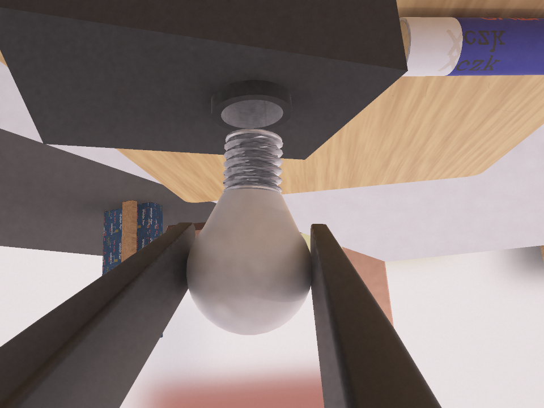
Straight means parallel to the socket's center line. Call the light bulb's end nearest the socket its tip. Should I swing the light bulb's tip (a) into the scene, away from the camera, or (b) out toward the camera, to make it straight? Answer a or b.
a
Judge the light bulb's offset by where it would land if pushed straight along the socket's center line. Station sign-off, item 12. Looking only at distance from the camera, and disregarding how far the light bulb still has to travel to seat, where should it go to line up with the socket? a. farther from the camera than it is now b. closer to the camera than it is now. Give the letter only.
b
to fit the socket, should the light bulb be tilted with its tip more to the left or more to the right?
left
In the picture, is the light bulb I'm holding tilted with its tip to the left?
No
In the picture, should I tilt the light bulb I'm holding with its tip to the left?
Yes
